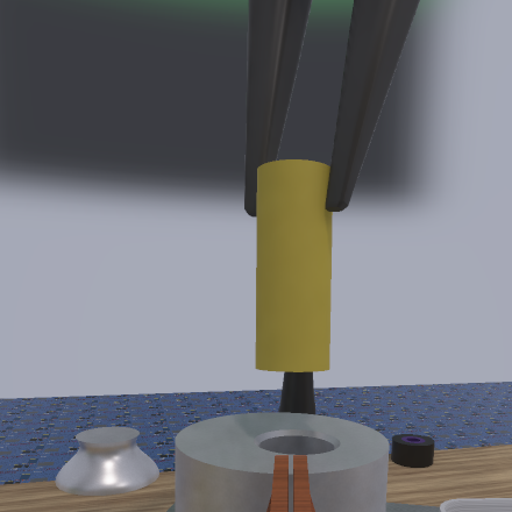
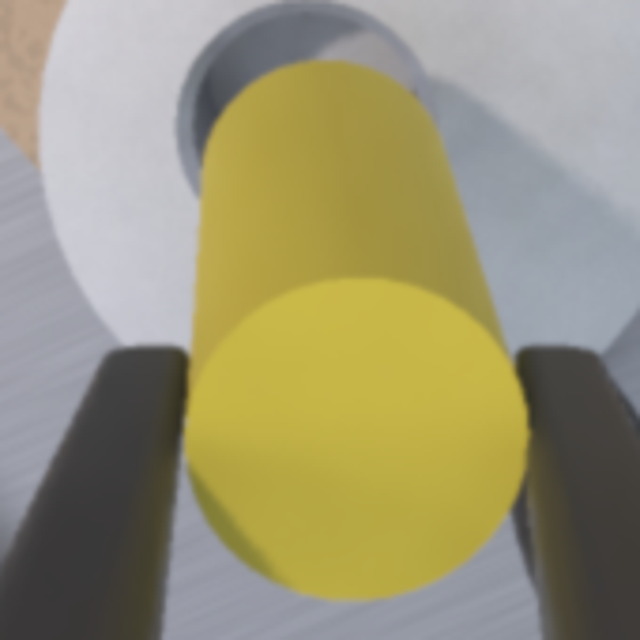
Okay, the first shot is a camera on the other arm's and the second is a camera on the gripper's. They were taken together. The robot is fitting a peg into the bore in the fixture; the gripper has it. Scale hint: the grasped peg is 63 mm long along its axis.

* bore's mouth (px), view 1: (297, 441)
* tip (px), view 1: (292, 368)
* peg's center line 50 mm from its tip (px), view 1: (294, 212)
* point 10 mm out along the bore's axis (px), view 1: (297, 411)
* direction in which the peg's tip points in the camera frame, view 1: [-0.01, 1.00, 0.07]
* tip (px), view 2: (325, 179)
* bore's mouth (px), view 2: (307, 128)
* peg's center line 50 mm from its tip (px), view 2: (348, 373)
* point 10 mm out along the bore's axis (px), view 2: (305, 150)
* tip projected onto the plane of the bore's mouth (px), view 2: (327, 124)
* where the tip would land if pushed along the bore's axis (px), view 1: (290, 440)

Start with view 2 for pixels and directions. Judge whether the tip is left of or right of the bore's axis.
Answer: right

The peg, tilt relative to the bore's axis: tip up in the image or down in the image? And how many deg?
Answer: up, 3°

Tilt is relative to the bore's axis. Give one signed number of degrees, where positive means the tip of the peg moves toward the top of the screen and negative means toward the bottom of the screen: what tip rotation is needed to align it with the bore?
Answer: -3

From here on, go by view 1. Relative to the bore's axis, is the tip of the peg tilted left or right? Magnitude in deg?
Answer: right, 1°

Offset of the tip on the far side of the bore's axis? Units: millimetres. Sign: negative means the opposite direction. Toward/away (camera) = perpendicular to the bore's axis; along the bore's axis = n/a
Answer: 0.8

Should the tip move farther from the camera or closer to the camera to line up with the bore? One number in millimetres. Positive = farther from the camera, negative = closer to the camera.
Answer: -0.8

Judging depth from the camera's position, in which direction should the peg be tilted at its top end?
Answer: Toward the camera's position

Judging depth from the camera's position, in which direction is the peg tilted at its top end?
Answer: Away from the camera's position
